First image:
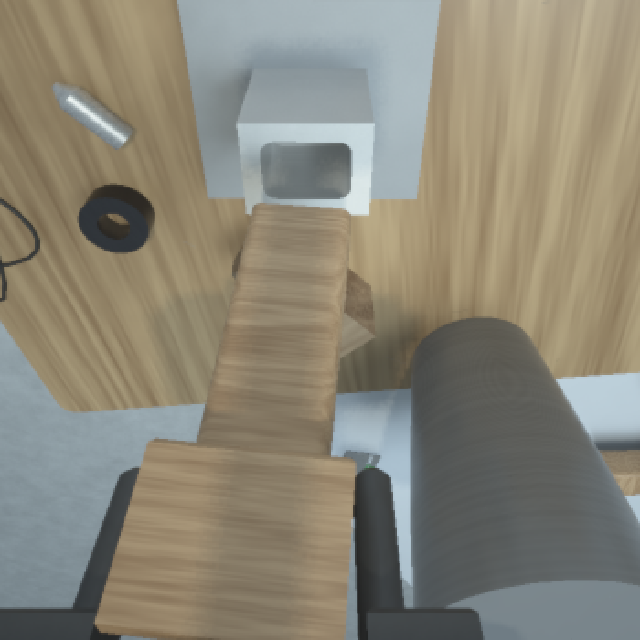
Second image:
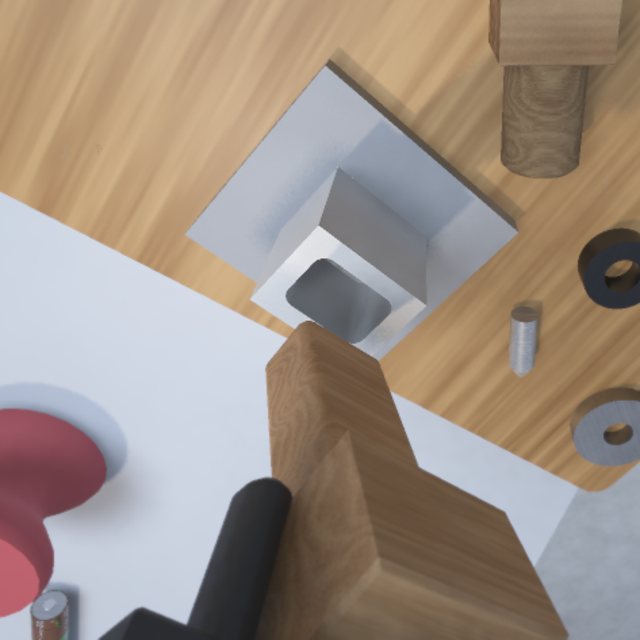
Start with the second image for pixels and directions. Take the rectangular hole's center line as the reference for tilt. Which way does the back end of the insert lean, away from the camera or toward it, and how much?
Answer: Toward the camera, 12 degrees.
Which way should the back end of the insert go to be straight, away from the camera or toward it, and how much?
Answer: Away from the camera, 12 degrees.
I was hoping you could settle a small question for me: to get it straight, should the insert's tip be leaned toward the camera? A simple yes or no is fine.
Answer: Yes
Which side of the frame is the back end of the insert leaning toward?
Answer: Right
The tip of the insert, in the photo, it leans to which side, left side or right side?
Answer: left
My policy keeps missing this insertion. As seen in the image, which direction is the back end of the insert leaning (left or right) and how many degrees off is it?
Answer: Right, 12 degrees
